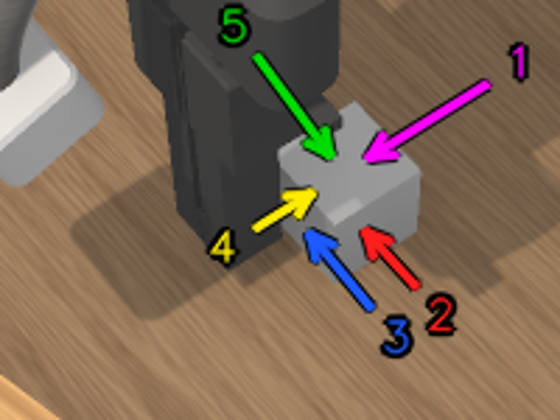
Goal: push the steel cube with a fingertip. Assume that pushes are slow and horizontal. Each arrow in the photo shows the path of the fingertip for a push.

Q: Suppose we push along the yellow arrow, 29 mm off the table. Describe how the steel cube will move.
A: It slides along with almost no turn.
